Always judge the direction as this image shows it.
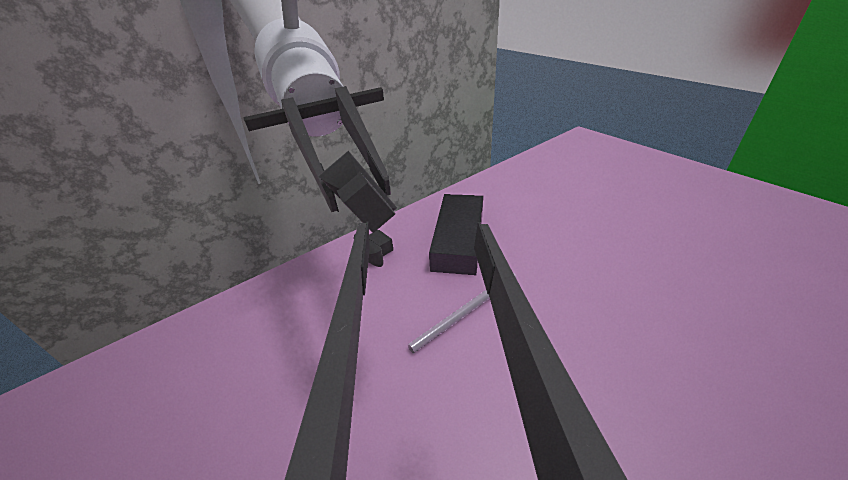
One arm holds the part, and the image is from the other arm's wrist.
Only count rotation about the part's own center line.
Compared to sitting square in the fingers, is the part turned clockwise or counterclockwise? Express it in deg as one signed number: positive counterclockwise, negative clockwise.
26.1

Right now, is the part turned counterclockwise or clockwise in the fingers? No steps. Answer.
Counterclockwise
